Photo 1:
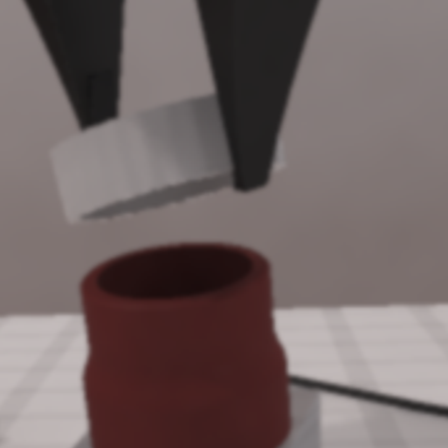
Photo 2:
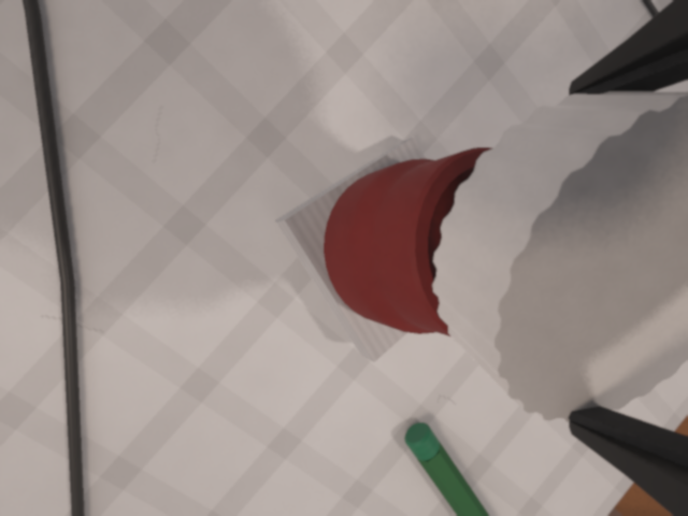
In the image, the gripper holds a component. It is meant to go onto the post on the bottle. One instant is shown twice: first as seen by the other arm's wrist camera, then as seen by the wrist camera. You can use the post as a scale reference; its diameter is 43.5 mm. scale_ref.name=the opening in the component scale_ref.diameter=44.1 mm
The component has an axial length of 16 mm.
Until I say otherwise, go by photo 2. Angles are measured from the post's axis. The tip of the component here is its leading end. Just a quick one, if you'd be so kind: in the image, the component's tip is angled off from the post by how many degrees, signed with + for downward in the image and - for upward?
-21°
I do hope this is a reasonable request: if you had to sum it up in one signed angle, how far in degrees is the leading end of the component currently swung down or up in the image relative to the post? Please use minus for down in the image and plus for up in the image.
+21°
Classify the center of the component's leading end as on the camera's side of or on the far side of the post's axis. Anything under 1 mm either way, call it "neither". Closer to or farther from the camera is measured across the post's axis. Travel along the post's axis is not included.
Camera's side
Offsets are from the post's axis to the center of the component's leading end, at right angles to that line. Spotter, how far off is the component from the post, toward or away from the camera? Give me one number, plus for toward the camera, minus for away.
+2.7 mm
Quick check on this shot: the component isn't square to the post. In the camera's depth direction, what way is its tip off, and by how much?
Away from the camera, 6°
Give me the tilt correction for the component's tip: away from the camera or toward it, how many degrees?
Toward the camera, 6°
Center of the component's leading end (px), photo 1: (176, 194)
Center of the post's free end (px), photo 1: (174, 271)
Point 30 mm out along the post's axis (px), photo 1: (160, 139)
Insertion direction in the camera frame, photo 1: [0.13, 0.88, 0.46]
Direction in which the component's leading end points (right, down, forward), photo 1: [0.25, 0.96, 0.10]
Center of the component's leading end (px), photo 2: (558, 245)
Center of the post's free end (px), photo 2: (493, 246)
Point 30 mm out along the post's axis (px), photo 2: (650, 244)
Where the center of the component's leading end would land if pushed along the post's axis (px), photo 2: (484, 246)
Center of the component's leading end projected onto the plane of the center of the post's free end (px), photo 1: (183, 268)
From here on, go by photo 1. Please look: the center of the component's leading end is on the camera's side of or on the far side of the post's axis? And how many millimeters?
1.6 mm to the far side
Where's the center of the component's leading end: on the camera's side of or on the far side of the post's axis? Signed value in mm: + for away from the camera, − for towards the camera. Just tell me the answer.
1.6
